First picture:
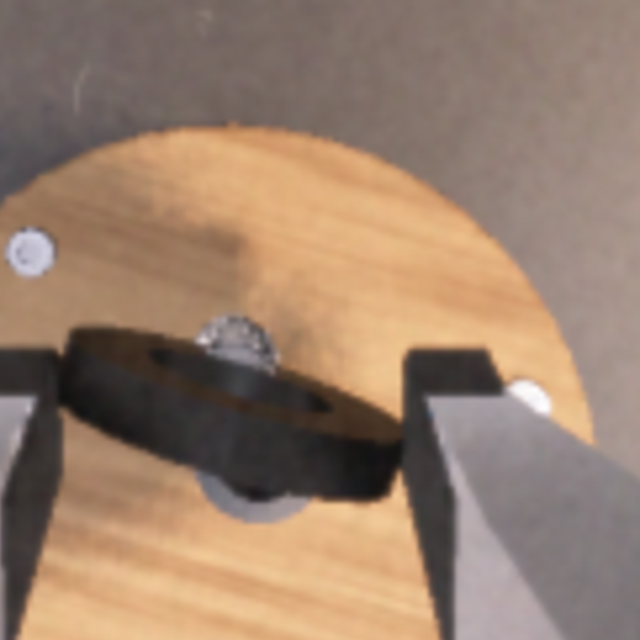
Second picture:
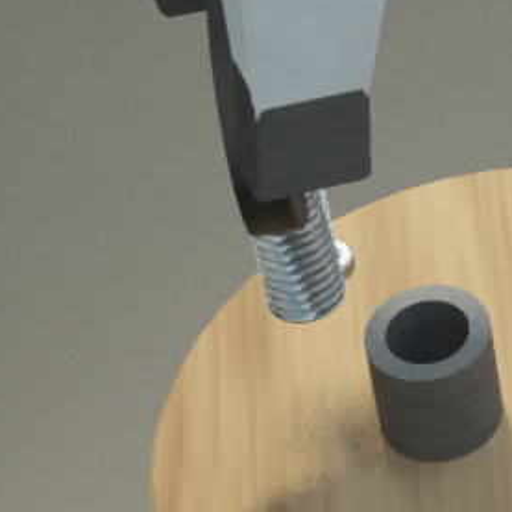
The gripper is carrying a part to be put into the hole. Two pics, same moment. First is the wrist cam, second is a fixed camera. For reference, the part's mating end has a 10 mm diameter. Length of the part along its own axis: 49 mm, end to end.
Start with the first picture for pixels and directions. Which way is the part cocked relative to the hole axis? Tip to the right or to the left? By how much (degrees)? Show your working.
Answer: Tip at [233, 358]
30 mm back along its center line: [231, 405]
If it were straight, that would be at [198, 406]
The difference has a component of 32.4 px to the right
At about 10.44 px/mm, that's 32.4 / 10.44 = 3.1 mm
Its rear end leans asin(3.1 / 30) = 6° that way, so its tip points to the left
Answer: left, 6°
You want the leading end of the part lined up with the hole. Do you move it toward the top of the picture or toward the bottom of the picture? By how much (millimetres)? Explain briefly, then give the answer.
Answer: Tip at [233, 358], hole at [259, 458]
Gap along the axis ≈ 15.3 mm
Pushed straight in, it lands at [247, 339]
Its miss has a component of 118.6 px toward the top of the picture
Scale that way ≈ 8.21 px/mm
Offset = 118.6 / 8.21 = 14.4 mm
Answer: down, 14.4 mm
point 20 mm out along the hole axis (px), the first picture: [241, 495]
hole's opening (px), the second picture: [427, 332]
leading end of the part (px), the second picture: [307, 298]
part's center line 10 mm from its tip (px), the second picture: [293, 237]
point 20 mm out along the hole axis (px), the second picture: [409, 224]
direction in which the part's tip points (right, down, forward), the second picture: [0.07, 0.83, 0.56]
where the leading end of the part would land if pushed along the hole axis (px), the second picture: [324, 379]
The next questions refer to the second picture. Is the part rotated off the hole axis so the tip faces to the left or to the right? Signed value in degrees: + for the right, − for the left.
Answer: 1
